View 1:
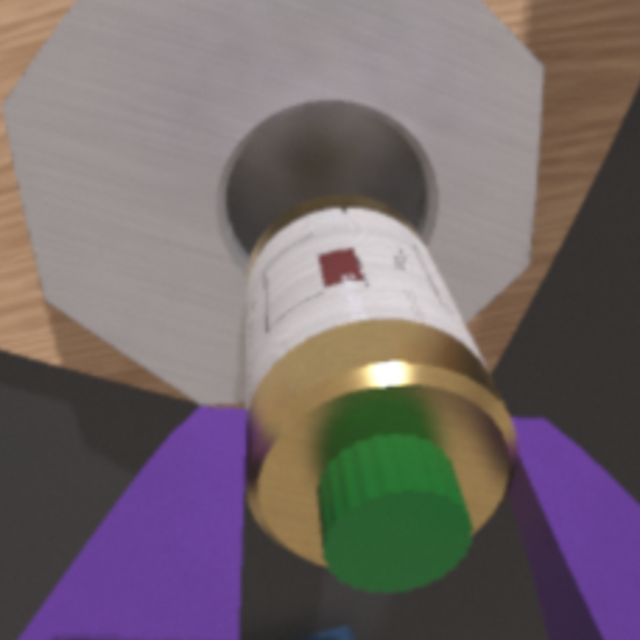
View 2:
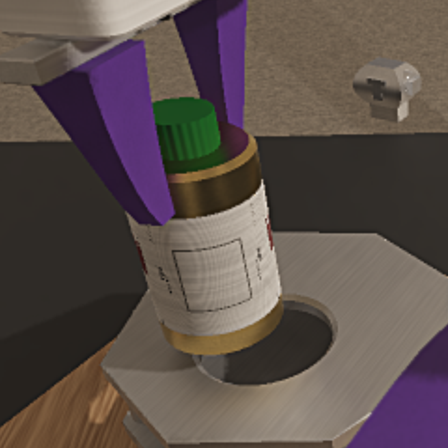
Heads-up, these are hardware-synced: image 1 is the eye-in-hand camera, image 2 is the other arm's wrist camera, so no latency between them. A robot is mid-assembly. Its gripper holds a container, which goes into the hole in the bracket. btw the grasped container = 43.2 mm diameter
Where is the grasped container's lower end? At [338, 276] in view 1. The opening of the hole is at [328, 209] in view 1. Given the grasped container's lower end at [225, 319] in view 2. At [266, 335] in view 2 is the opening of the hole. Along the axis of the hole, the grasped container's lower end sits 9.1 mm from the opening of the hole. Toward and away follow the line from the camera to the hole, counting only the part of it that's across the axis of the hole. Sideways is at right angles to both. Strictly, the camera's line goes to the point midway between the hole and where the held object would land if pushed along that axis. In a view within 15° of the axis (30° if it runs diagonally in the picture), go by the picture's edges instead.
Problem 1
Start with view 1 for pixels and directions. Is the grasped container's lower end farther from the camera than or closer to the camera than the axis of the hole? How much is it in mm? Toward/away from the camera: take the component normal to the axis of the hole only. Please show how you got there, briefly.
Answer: View 1: leading end at [338, 276], hole at [328, 209]
View 2: leading end at [225, 319], hole at [266, 335]
Let g be the gap along the axis, d the offset away from view 1's camera, and s the offset to the right in view 1
s ≈ -1.1 mm
In view 1 it looks 16.3 mm out along the axis: 0.38 g + 0.93 d + 0.01 s = 16.3
In view 2 it looks 9.5 mm out along the axis: 0.77 g + 0.13 d - 0.62 s = 9.5
Solving: g = 9.1 mm, d = 13.8 mm
Answer: 13.8 mm farther
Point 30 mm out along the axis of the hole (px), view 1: [340, 262]
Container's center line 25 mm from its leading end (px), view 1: [350, 328]
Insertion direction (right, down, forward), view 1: [-0.02, -0.51, 0.86]
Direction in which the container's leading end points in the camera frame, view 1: [-0.03, -0.50, 0.87]
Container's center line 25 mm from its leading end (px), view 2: [213, 267]
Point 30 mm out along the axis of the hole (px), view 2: [253, 274]
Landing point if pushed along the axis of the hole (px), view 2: [229, 337]
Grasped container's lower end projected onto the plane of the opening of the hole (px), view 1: [334, 260]

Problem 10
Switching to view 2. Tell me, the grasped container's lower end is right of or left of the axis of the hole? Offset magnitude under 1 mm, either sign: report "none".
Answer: Left
